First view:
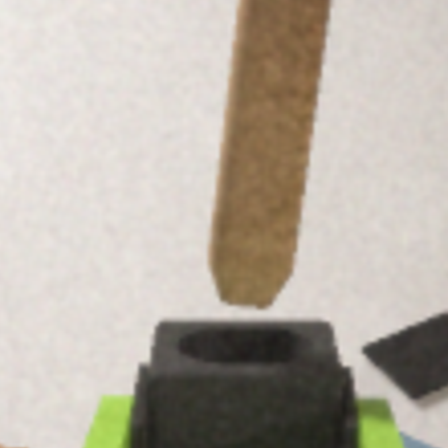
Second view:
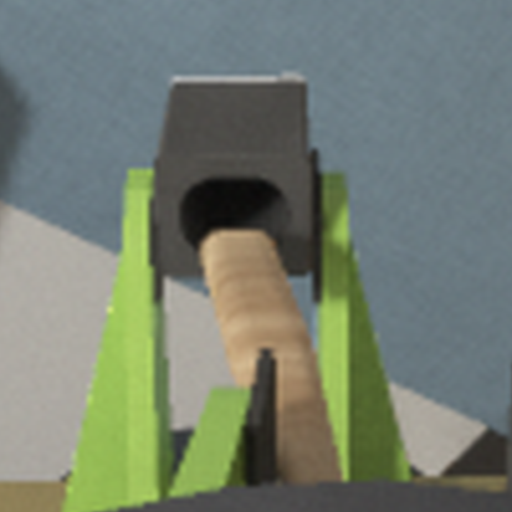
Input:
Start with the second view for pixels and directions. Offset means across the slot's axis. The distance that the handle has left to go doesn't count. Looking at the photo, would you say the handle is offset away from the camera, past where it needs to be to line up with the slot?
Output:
Yes
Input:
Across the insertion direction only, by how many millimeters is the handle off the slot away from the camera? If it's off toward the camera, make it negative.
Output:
+1.6 mm
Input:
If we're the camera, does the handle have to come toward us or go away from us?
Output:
toward us
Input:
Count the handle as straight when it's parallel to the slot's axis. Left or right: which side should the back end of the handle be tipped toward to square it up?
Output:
Left
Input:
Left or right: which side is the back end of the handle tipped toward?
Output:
Right
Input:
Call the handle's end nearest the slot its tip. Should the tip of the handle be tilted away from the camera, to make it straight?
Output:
No
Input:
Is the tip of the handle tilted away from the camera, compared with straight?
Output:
Yes
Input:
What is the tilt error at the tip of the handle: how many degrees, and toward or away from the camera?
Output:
4° away from the camera
